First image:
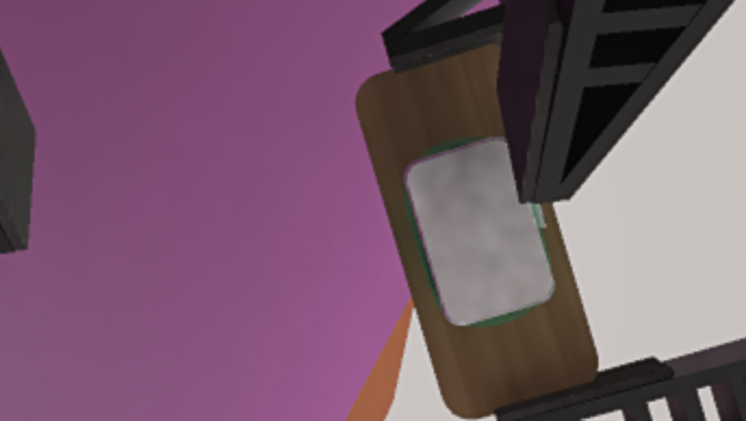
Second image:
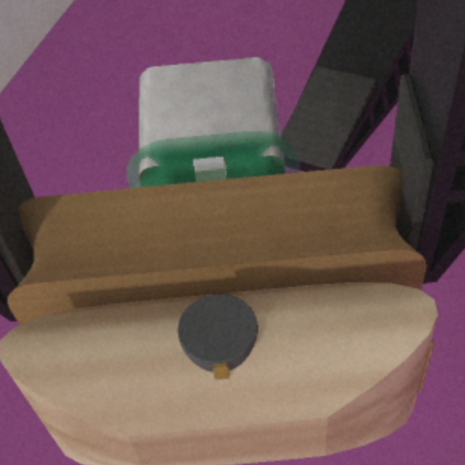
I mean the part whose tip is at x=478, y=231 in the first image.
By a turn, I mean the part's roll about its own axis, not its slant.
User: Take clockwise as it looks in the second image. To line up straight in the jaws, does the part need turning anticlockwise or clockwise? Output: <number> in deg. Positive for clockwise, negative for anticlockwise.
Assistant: 0
